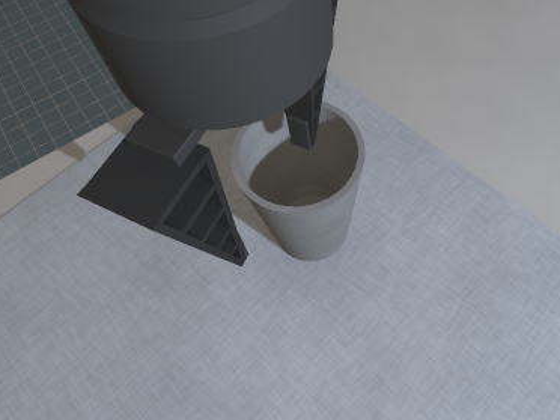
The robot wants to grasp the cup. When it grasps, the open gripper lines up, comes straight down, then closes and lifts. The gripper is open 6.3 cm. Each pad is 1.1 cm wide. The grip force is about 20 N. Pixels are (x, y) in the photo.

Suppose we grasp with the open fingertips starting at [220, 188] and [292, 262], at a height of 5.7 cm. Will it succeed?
No
